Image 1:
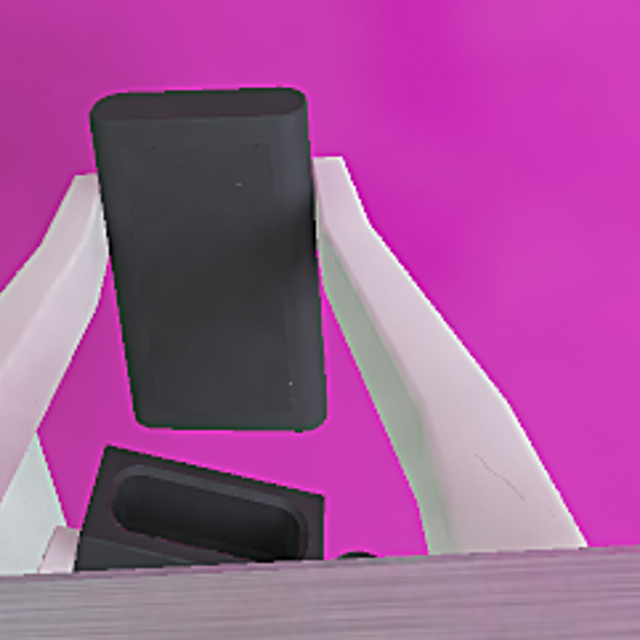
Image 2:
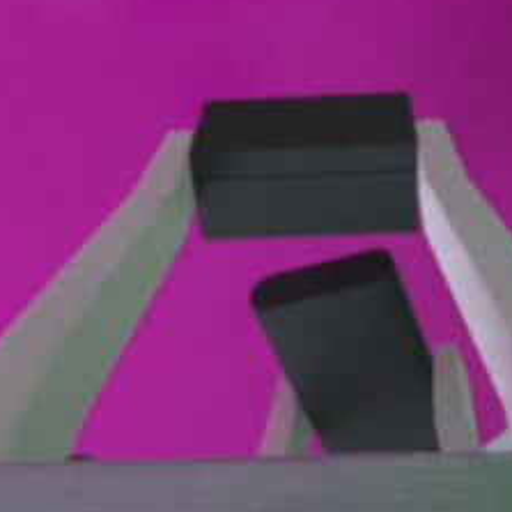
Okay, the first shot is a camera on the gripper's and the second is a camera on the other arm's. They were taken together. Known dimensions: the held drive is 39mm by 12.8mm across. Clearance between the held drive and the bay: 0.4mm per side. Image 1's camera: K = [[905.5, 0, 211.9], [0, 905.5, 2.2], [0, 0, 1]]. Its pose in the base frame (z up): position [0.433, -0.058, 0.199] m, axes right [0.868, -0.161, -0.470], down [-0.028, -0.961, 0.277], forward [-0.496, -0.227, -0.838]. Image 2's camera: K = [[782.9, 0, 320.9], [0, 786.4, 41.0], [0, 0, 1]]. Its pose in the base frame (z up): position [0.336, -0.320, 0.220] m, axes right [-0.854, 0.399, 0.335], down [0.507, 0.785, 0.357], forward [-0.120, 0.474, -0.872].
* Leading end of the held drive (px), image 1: [230, 408]
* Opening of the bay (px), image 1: [208, 514]
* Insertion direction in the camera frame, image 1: [-0.17, 0.91, 0.37]
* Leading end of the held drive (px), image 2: [319, 278]
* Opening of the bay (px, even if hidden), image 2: [311, 206]
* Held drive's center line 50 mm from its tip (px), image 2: [377, 406]
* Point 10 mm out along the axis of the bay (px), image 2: [314, 240]
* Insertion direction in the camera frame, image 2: [-0.06, -0.91, -0.42]
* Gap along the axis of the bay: 25.2 mm
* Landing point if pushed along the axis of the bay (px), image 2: [312, 196]
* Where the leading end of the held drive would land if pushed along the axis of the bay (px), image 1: [209, 497]

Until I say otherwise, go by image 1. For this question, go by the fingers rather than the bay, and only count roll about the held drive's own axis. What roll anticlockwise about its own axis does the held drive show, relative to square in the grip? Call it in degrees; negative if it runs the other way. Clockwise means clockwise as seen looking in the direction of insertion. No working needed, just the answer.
-5.8

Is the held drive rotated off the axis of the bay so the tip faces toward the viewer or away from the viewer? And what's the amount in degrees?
Toward, 0.7 degrees

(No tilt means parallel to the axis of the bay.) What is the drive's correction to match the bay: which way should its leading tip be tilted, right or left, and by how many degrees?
Left, 15.5 degrees

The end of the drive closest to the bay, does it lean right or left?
It leans right.

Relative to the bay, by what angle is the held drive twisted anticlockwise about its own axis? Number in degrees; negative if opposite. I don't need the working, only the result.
-0.1

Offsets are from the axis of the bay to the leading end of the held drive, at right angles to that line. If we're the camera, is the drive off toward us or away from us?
away from us

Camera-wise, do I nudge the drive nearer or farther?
nearer
